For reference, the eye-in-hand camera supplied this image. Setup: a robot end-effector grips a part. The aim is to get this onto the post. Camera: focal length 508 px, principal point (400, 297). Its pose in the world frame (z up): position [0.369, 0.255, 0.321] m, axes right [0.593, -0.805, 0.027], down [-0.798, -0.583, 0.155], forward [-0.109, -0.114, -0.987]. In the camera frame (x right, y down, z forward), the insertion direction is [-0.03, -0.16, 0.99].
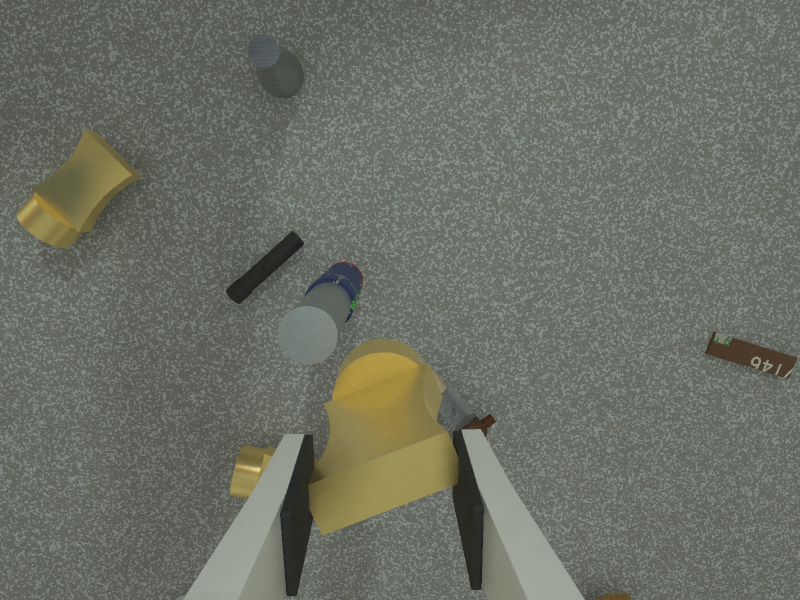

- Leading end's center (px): (383, 383)
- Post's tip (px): (307, 335)
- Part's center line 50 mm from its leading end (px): (383, 457)
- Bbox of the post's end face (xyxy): [277, 306, 337, 364]
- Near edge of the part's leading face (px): (396, 340)
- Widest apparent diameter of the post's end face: 60 px
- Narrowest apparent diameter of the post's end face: 58 px
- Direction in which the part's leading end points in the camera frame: [-0.04, -0.19, 0.98]
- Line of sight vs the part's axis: 21°
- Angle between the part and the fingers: 3°
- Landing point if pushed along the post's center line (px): (383, 377)
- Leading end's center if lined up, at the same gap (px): (304, 339)
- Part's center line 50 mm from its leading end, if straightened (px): (381, 450)
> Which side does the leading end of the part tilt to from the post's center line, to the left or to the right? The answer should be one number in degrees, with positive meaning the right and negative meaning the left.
-1
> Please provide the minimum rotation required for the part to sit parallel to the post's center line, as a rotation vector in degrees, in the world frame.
[-2, 2, 0]
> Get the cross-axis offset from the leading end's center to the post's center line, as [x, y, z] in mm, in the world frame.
[-3.2, 29.7, 0.0]
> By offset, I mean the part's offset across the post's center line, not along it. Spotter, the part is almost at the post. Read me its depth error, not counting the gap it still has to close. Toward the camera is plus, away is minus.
-7.0 mm
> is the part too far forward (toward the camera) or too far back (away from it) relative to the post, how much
too far back, 7.0 mm
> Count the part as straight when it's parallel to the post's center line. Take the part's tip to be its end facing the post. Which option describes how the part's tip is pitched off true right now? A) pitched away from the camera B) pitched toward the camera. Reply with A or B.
B
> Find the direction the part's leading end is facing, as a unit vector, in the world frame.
[0.03, 0.03, -1.00]
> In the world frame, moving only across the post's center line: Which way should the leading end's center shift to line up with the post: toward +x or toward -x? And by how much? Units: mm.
-x, 3.2 mm
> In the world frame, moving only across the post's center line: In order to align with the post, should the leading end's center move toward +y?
Yes
